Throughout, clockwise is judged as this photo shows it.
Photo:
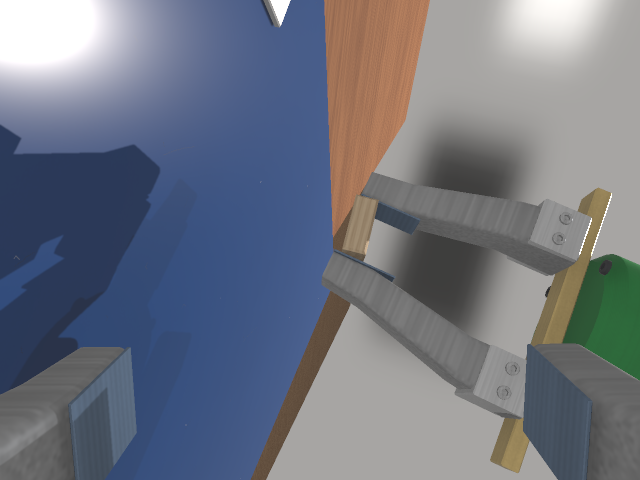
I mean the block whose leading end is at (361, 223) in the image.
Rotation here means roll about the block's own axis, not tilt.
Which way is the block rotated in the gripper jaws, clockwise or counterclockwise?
counterclockwise
